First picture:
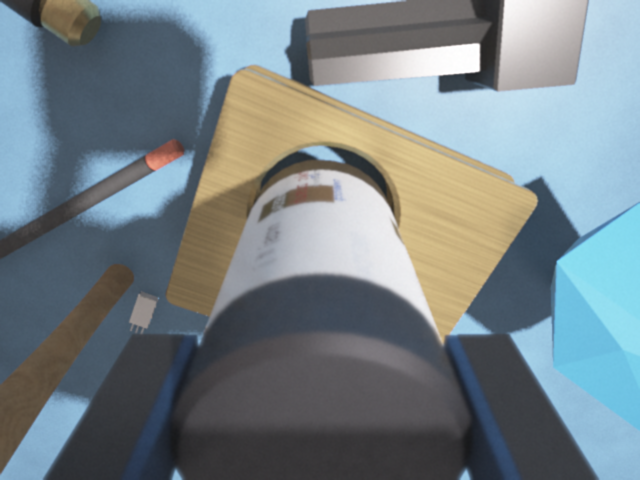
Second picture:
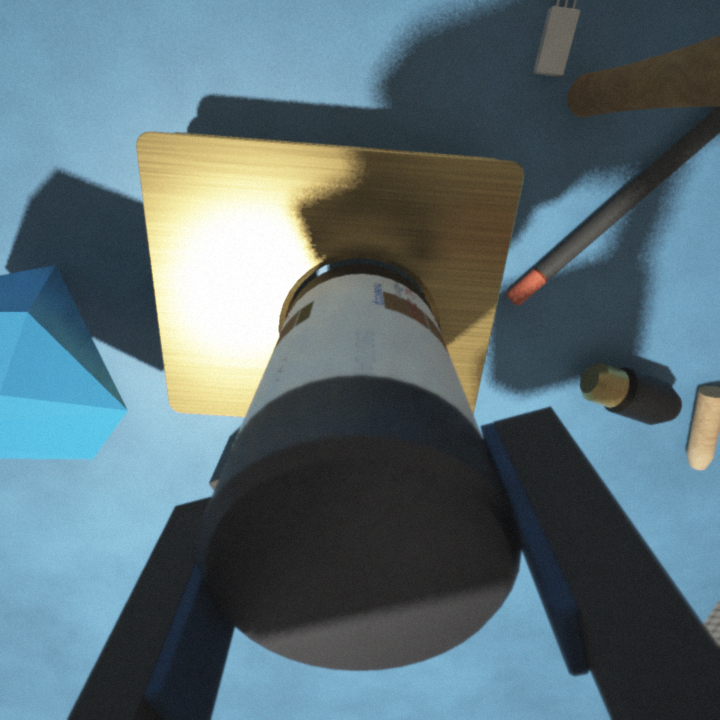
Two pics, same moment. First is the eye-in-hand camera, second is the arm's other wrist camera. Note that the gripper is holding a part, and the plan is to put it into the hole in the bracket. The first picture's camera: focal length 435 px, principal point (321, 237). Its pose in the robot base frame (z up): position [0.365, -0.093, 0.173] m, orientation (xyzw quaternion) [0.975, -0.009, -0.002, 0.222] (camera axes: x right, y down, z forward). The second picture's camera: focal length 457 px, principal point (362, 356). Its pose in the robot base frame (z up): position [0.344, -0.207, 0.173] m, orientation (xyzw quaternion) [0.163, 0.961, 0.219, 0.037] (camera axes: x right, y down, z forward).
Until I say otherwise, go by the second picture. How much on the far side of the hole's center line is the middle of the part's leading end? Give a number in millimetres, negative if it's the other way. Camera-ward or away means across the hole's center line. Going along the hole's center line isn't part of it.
-1.4

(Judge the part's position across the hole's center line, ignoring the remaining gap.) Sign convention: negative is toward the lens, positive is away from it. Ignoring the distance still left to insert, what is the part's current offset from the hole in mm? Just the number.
-1.4
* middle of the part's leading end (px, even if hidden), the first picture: (321, 226)
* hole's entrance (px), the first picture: (323, 218)
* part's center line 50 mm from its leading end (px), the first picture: (321, 313)
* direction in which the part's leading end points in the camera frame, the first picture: [0.00, -0.43, 0.90]
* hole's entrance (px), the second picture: (359, 334)
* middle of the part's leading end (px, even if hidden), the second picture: (360, 335)
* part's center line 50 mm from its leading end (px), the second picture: (360, 424)
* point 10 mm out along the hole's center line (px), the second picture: (359, 347)
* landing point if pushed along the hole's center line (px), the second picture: (360, 330)
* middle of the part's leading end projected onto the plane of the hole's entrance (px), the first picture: (321, 221)

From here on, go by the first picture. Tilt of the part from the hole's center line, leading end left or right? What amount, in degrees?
0 degrees

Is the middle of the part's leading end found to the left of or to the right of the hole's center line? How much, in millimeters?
left, 1.0 mm

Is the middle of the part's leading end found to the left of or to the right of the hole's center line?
left
